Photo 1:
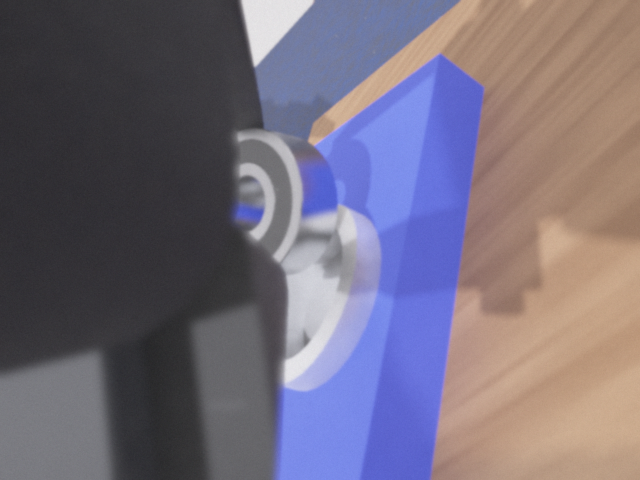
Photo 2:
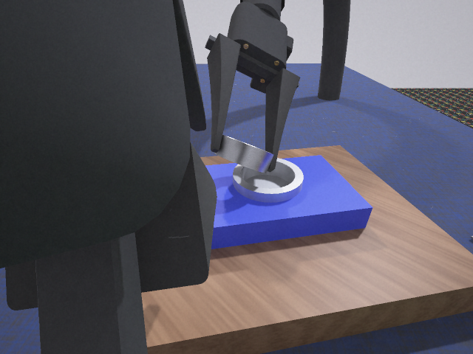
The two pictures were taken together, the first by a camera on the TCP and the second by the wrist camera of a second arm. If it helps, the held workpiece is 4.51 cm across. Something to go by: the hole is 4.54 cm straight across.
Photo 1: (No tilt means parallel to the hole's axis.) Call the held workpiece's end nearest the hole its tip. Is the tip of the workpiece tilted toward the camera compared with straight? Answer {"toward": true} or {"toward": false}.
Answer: {"toward": false}
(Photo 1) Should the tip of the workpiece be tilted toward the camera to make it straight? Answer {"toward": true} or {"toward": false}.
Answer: {"toward": true}
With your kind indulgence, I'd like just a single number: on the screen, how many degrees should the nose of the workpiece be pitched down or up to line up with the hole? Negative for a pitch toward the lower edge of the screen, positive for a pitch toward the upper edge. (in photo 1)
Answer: -17°
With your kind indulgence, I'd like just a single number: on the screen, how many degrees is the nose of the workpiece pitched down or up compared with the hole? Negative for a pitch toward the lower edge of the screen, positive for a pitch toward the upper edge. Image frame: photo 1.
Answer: +17°
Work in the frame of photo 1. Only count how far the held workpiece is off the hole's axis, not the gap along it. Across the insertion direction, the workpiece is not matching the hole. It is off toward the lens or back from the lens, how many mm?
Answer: Back from the lens, 9.1 mm.
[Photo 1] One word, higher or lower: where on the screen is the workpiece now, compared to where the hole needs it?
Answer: higher
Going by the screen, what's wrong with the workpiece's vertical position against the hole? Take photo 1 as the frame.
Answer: It's high
